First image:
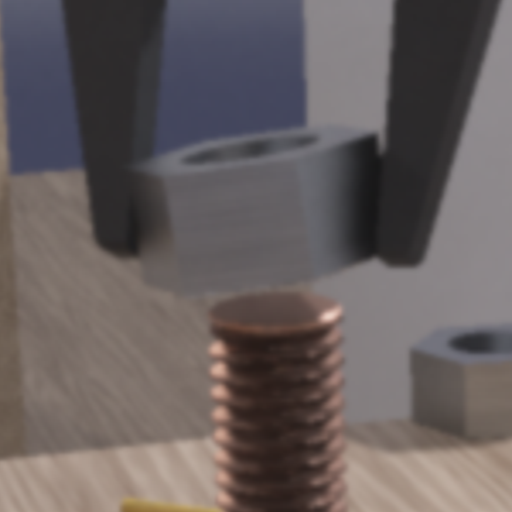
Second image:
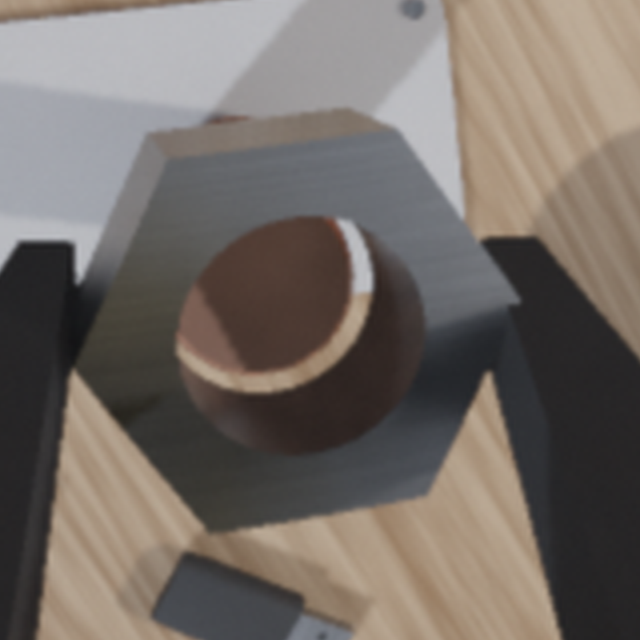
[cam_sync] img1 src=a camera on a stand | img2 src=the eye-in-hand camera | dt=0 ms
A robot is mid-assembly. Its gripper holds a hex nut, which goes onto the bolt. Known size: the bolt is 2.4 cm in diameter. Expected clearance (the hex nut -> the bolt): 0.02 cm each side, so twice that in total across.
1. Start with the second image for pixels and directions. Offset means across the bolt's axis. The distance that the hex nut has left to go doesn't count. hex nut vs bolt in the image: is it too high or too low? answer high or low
high
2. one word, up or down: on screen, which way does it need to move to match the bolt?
down
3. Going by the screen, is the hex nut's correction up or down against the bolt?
The correction is down on the screen.
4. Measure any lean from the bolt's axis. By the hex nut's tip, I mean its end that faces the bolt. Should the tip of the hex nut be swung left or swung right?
It should be swung right.
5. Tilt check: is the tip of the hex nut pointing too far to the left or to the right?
left
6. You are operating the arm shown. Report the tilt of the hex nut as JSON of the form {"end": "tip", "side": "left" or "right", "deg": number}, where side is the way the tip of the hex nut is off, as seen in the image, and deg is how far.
{"end": "tip", "side": "left", "deg": 8}
